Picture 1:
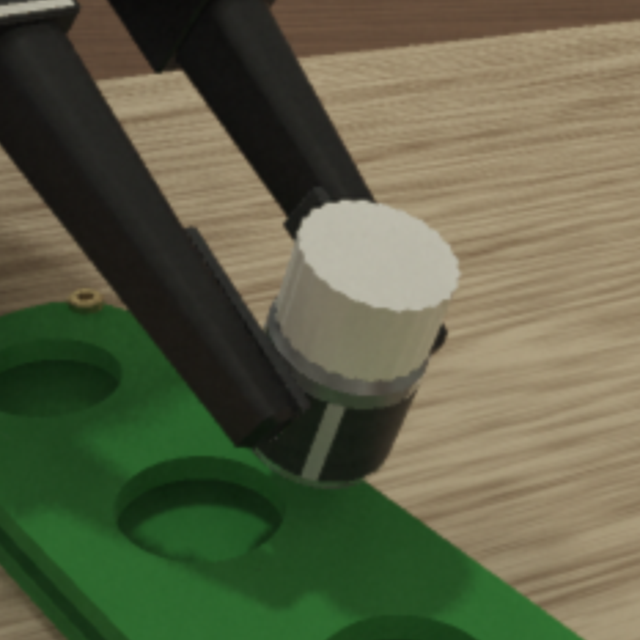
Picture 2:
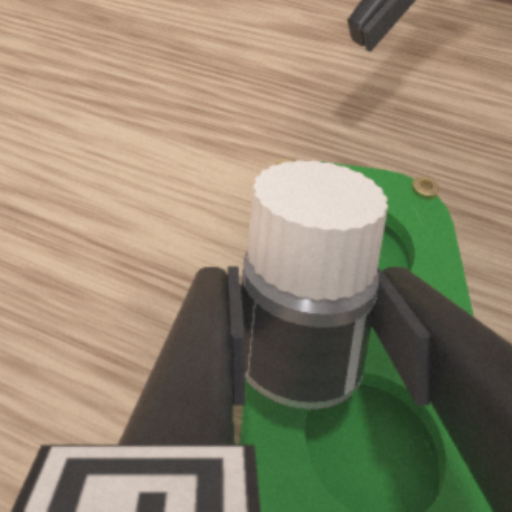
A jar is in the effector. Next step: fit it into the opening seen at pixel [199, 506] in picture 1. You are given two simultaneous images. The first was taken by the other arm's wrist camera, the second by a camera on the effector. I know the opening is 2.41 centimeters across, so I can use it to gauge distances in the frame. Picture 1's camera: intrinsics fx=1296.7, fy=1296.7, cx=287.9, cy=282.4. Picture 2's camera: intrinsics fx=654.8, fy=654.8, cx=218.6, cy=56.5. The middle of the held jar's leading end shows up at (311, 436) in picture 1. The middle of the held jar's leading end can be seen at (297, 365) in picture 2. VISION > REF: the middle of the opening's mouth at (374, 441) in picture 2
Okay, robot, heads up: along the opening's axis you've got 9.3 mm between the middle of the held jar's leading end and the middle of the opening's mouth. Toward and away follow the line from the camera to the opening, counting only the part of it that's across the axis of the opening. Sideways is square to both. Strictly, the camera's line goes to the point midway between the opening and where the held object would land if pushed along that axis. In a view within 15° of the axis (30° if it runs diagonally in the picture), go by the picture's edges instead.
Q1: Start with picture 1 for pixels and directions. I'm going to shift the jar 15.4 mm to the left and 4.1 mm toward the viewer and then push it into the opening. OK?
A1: Not yet. Swing the jar's top 12° to the left and 13° away from the viewer, pivoting on its lower end. Then make that move, and slide it straight in.
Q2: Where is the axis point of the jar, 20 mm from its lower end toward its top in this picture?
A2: (349, 334)
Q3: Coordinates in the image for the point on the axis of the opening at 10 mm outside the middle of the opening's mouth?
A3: (199, 447)
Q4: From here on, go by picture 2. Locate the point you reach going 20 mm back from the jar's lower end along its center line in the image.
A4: (310, 267)
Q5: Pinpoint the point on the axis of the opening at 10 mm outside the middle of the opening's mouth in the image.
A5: (386, 413)
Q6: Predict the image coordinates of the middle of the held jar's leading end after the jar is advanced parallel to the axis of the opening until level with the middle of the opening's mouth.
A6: (291, 392)
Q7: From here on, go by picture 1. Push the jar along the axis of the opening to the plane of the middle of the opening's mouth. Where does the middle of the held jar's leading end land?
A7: (308, 490)
